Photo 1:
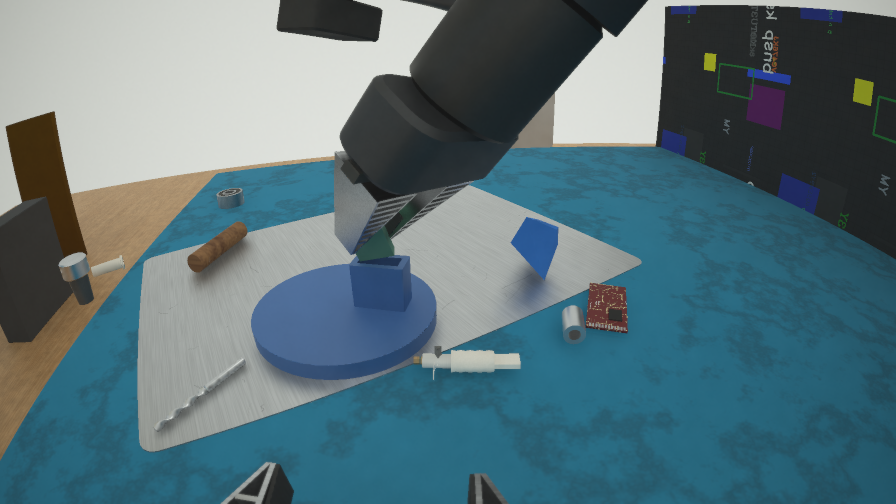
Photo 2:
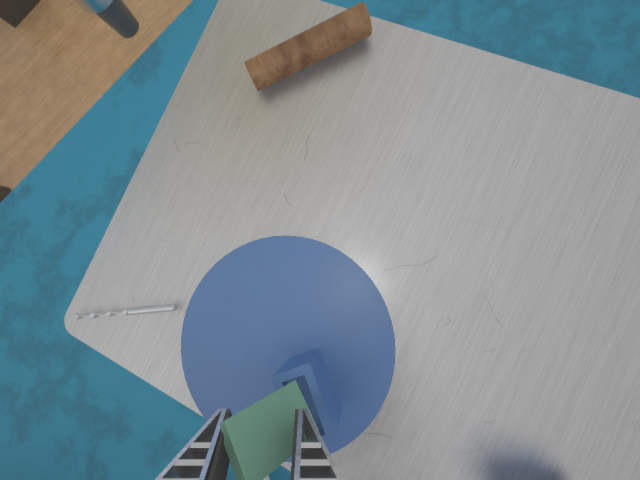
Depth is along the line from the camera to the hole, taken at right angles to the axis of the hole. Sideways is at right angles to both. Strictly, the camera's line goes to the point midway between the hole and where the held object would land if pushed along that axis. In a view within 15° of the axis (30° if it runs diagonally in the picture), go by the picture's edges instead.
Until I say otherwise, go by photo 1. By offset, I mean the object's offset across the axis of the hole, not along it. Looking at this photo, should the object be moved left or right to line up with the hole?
It should be moved right.

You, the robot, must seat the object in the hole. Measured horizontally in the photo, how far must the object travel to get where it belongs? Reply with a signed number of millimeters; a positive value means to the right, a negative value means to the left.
+1.0 mm

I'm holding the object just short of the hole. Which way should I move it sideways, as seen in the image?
Right.

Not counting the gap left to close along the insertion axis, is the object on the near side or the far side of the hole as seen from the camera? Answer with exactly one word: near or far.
far

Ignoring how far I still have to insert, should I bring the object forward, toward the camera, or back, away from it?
I should bring it forward.

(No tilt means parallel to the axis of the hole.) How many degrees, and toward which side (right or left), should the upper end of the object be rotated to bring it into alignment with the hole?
14° to the right

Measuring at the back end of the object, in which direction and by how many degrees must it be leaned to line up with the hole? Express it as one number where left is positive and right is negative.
-14°

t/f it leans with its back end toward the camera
true

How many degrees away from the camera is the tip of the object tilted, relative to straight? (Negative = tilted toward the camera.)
28°

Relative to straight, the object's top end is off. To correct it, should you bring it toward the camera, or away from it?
away

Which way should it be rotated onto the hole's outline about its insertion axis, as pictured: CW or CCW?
CW

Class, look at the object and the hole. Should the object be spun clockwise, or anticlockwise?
clockwise

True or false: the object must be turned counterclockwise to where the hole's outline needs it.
False
